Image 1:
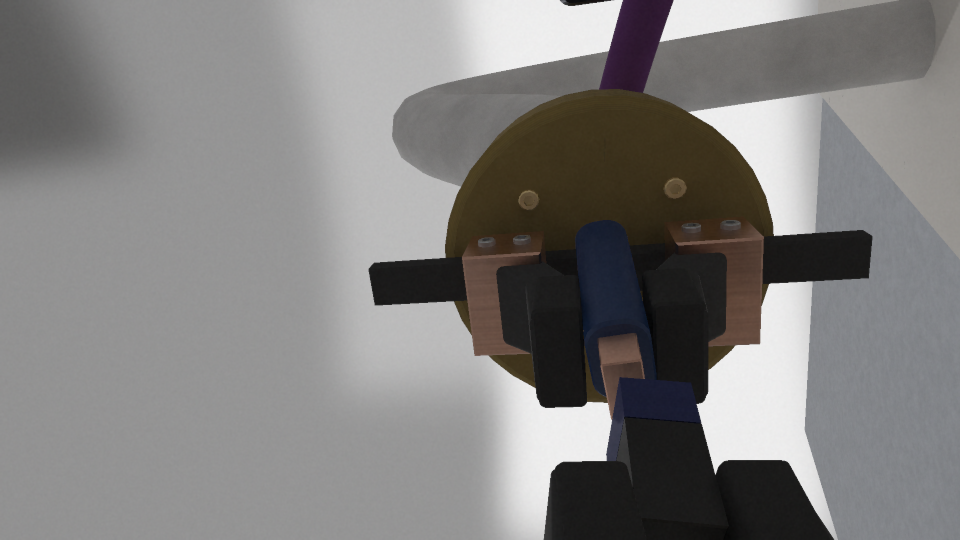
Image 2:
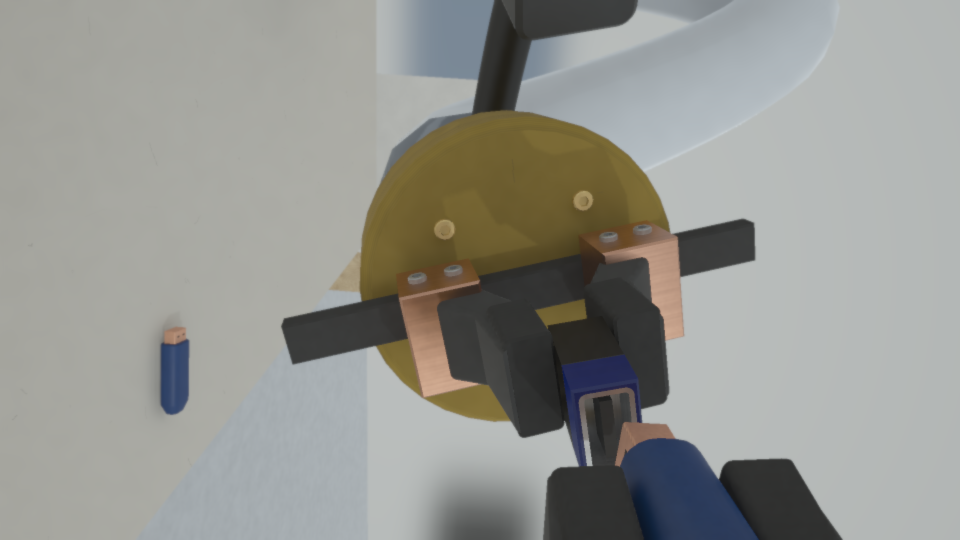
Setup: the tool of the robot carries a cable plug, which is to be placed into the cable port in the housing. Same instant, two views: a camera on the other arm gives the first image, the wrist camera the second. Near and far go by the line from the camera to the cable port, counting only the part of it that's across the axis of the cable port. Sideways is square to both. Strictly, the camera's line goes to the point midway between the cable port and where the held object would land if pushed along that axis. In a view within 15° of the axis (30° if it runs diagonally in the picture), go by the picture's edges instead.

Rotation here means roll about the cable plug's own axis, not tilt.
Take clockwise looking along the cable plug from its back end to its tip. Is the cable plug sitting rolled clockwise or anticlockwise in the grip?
Clockwise
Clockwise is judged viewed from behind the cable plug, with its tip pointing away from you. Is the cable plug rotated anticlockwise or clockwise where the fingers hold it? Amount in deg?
Clockwise, 6 degrees
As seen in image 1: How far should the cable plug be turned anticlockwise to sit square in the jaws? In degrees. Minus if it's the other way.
-6
